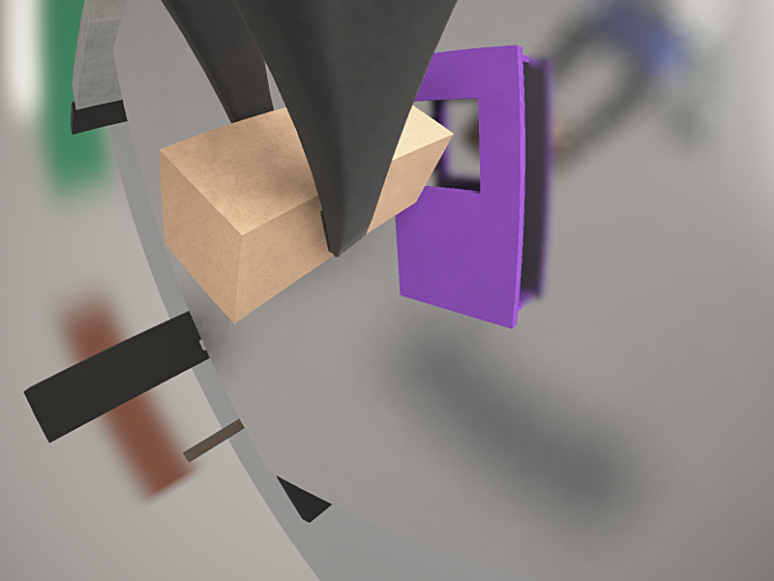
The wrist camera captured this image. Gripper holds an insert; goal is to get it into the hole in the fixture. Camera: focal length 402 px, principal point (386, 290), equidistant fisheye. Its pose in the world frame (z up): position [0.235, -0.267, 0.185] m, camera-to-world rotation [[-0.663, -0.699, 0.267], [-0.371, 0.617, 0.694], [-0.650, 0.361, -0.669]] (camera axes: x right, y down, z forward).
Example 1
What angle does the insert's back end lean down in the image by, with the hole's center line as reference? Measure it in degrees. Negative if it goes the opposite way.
+8.2
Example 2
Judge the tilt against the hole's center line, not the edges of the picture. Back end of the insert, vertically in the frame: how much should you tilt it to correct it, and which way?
8.2°, up
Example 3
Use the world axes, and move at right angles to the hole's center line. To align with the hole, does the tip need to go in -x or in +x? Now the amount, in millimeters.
4.8 mm -x
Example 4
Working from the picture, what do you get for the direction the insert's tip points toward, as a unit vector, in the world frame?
[0.13, -0.07, -0.99]
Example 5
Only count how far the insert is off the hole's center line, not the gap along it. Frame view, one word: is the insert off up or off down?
up
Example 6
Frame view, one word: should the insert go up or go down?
down
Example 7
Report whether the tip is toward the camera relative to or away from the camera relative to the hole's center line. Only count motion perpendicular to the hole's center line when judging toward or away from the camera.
Away
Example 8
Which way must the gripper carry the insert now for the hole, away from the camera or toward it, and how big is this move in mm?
Toward the camera, 3.8 mm.
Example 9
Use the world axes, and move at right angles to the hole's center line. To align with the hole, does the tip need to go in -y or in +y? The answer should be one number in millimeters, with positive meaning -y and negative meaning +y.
+0.3
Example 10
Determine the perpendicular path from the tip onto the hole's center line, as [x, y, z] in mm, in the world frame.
[-4.8, -0.3, 0.0]
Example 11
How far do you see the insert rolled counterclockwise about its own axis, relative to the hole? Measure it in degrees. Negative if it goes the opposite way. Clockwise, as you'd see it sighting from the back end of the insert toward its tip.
-35.8
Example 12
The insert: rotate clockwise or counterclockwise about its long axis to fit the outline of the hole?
Counterclockwise
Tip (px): (399, 144)
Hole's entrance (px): (438, 145)
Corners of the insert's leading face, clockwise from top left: (381, 85), (453, 133), (415, 202), (354, 154)
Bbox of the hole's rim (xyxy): [399, 98, 480, 194]
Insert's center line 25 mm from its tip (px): (363, 159)
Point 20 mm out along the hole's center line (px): (413, 149)
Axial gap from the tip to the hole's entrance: 24.4 mm
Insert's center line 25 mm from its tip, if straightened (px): (359, 150)
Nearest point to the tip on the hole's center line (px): (407, 150)
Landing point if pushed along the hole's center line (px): (431, 139)
